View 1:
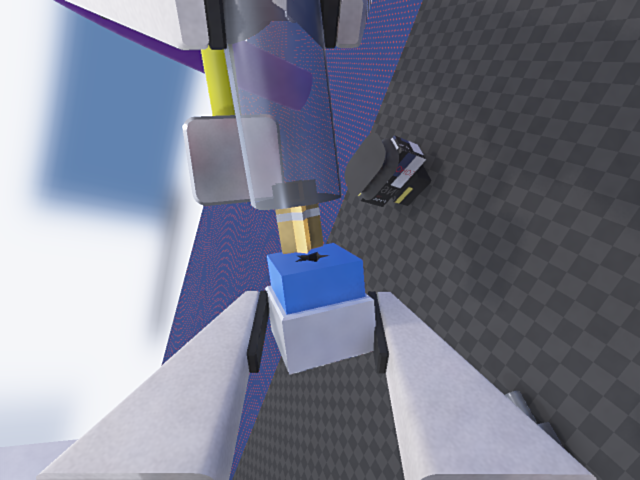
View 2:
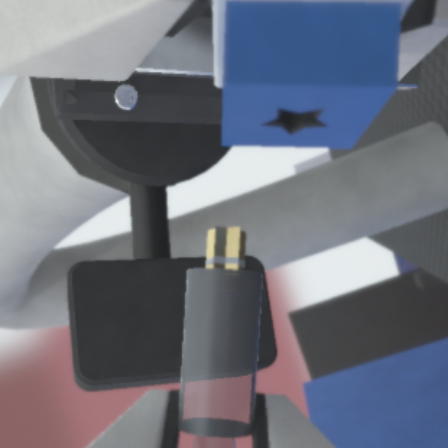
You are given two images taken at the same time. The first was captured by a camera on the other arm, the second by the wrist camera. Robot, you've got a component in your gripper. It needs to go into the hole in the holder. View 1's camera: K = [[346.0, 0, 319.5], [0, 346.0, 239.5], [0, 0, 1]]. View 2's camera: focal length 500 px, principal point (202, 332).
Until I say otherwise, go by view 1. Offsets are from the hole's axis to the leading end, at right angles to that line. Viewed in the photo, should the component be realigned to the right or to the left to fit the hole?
Right

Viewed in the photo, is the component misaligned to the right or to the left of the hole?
Left

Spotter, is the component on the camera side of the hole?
Yes

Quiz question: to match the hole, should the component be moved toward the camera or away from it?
Away from it

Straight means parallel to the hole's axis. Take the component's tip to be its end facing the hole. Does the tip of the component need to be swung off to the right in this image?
No.
